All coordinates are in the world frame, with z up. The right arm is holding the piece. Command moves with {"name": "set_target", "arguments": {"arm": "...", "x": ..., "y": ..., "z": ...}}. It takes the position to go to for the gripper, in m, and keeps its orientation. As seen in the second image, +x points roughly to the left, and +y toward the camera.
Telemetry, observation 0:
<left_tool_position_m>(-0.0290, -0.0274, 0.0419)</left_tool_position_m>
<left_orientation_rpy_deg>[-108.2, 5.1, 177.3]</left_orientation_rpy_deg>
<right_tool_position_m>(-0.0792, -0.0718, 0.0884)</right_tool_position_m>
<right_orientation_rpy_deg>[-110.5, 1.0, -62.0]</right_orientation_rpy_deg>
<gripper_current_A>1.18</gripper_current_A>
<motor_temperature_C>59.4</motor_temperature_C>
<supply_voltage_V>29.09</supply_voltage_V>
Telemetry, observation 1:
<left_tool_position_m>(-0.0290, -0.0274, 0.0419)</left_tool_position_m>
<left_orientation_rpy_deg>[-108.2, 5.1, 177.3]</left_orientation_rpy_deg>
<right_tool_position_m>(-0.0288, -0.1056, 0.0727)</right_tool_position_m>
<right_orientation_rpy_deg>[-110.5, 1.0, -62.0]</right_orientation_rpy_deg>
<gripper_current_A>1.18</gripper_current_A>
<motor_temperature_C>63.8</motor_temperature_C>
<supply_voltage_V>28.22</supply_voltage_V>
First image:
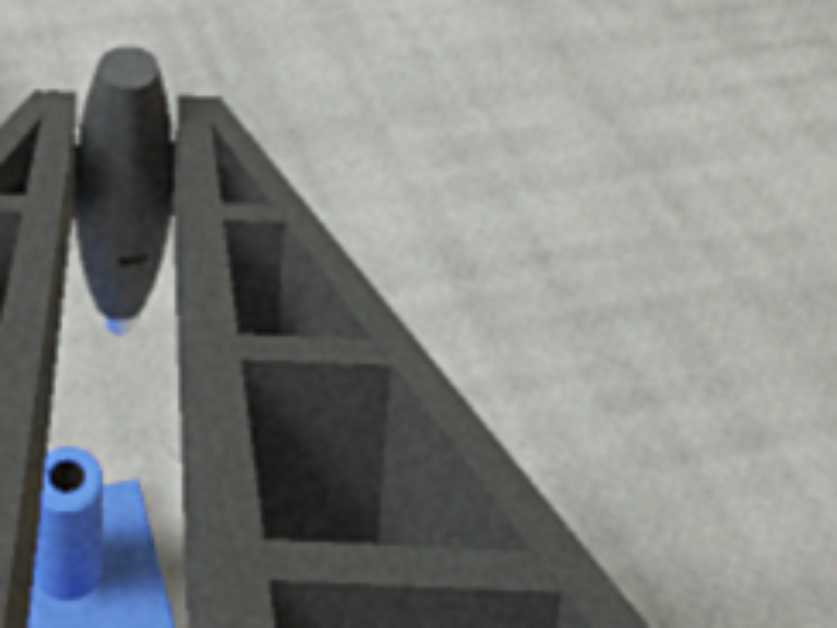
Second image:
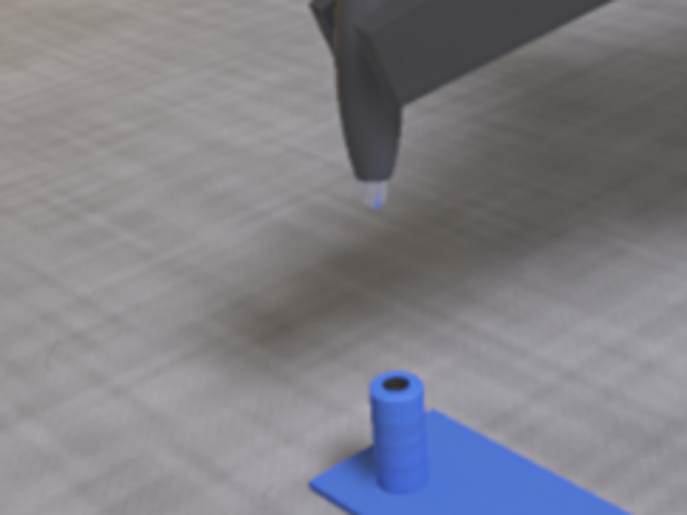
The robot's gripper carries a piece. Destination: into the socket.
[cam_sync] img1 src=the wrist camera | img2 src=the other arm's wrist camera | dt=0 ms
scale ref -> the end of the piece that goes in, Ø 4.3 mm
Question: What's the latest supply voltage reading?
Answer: 28.22 V

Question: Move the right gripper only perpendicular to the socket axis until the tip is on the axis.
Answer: {"name": "set_target", "arguments": {"arm": "right", "x": -0.0301, "y": -0.0995, "z": 0.0727}}

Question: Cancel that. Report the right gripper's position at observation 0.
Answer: (-0.0792, -0.0718, 0.0884)
